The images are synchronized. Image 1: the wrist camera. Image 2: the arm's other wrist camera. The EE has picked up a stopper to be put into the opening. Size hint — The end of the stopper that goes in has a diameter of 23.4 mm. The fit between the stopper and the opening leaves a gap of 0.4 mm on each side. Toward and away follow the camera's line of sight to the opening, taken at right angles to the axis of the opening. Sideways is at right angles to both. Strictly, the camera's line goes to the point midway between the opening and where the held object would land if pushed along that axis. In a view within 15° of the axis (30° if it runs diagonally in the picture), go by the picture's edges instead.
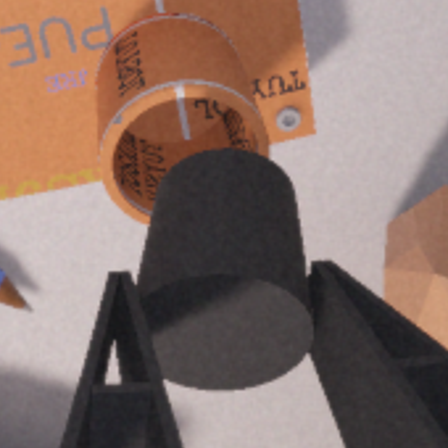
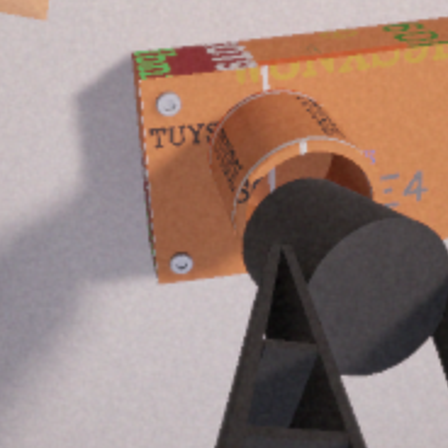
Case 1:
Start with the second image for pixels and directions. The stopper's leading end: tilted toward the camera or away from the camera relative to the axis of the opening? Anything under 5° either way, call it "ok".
ok

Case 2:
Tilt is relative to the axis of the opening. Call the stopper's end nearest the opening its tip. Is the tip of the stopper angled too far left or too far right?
Too far left

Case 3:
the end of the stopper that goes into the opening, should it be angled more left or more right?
right

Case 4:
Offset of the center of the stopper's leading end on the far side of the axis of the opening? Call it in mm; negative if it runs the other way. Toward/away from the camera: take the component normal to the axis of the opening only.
-3.3

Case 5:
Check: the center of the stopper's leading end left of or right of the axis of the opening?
left

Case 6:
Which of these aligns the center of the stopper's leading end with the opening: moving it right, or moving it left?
right
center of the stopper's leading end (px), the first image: (225, 202)
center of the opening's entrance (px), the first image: (186, 162)
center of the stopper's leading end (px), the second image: (302, 238)
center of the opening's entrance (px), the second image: (311, 212)
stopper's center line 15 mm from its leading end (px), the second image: (343, 271)
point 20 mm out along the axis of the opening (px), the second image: (344, 266)
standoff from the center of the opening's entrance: 11.4 mm
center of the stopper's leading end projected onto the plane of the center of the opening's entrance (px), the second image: (285, 209)
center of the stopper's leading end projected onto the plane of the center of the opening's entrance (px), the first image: (215, 163)

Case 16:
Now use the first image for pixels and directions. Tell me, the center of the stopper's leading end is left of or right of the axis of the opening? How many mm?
right, 4.7 mm

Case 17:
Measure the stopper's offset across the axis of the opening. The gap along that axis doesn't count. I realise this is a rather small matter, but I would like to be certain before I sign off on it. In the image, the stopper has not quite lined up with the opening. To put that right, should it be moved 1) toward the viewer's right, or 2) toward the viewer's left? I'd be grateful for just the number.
2
